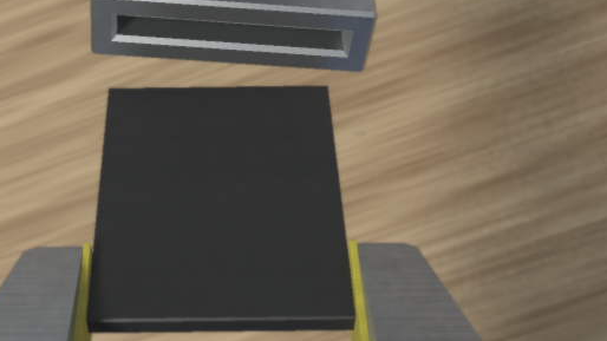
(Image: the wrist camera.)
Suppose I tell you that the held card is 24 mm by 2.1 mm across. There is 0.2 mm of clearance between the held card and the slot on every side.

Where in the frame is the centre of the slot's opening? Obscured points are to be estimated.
[232, 35]
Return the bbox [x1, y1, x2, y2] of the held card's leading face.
[108, 84, 327, 101]
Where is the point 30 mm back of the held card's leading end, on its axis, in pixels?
[220, 308]
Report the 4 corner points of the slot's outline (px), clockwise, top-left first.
[116, 17], [348, 34], [344, 53], [116, 37]
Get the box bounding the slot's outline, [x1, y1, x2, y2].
[116, 17, 348, 53]
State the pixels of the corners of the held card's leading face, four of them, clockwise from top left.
[108, 86], [327, 84], [326, 98], [110, 101]
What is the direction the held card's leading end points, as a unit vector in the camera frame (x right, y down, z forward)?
[-0.01, -0.76, 0.65]
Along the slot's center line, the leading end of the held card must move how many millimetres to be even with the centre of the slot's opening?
1.1 mm
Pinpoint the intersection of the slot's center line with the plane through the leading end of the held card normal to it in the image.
[232, 42]
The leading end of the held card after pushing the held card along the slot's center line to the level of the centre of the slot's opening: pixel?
[218, 86]
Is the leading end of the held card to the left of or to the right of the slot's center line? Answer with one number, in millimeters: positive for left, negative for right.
1.5
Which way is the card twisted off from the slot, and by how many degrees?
Counterclockwise, 5°
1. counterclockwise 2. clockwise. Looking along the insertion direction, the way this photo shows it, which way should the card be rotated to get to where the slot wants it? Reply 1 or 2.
2
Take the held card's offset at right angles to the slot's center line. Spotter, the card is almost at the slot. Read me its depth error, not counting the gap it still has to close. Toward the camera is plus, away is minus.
-6.8 mm
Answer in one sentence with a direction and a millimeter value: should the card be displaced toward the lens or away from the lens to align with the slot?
It should be displaced 6.8 mm toward the lens.
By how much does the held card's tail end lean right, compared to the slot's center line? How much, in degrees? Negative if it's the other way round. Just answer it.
1
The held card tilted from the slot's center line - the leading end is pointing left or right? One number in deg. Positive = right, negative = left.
-1
